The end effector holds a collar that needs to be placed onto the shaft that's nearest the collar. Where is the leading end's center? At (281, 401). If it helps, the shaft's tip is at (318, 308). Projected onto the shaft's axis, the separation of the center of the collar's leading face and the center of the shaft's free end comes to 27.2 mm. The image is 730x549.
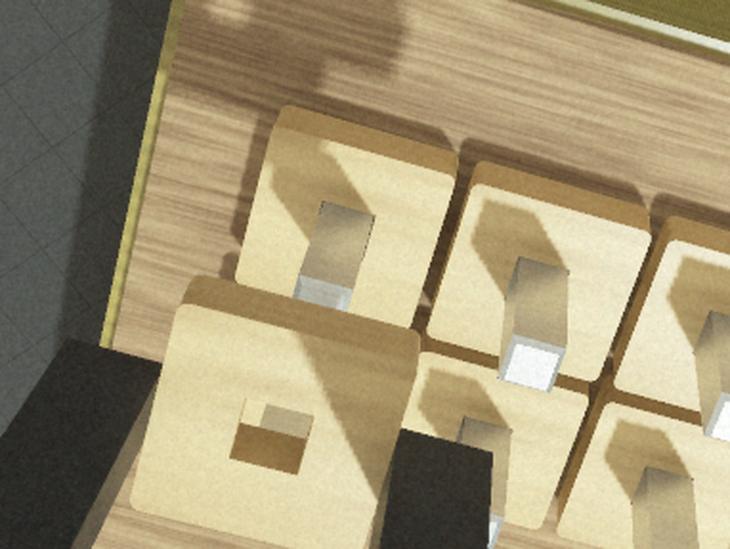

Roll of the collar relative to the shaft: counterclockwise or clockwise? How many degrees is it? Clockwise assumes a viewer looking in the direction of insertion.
0 deg
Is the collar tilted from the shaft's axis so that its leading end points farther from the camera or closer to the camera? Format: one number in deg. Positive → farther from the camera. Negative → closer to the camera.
+6
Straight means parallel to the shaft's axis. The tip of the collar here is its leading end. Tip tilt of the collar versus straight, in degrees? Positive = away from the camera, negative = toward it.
+6°
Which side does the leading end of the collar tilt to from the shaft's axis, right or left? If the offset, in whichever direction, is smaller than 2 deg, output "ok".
ok
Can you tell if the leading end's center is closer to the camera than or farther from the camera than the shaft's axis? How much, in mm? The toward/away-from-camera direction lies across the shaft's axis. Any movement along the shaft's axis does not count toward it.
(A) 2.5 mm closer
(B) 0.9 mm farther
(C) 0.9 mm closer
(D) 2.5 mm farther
A
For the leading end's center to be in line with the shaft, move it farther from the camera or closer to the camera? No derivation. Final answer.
farther
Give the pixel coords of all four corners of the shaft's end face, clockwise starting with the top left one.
(301, 284), (345, 296), (334, 332), (291, 320)
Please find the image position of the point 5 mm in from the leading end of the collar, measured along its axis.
(275, 422)
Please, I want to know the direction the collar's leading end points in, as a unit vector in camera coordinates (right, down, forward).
[-0.02, -0.34, 0.94]
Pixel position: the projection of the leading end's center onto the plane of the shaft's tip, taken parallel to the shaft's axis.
(316, 292)
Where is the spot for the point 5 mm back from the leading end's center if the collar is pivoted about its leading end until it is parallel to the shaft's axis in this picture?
(273, 425)
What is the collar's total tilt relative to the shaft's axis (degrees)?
6 deg
